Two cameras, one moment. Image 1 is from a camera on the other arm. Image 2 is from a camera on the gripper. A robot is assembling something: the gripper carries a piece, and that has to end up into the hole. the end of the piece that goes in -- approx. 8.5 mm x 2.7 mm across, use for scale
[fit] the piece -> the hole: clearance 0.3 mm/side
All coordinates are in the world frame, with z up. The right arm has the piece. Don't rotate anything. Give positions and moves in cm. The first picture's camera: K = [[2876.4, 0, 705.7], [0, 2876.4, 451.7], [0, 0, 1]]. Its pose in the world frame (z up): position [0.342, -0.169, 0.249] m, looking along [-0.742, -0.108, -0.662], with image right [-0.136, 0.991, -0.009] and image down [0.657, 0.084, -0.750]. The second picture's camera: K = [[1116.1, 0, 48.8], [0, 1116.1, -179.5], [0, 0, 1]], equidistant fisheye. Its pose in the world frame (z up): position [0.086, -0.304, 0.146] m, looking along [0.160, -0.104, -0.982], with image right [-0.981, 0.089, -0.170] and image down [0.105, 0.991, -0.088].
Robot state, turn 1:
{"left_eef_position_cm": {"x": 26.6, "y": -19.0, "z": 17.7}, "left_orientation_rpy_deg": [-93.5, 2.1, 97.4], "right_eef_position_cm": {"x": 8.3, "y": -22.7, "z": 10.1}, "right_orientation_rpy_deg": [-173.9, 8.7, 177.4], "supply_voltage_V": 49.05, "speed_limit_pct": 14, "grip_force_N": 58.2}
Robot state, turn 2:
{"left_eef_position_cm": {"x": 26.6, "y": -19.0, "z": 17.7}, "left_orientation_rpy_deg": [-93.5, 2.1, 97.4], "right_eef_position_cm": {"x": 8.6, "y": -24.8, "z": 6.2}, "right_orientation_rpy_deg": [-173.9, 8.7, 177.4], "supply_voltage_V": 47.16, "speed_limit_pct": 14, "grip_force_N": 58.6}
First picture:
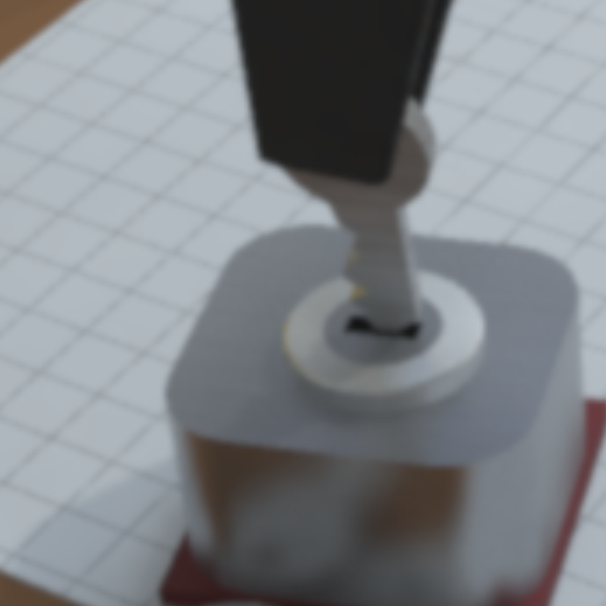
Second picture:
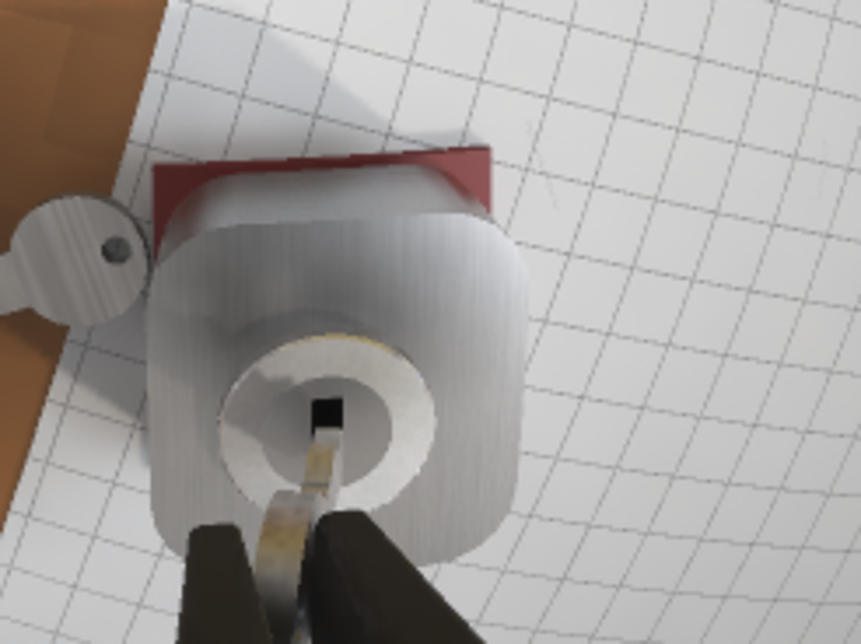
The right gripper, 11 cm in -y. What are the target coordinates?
{"x": 8.6, "y": -35.8, "z": 6.2}
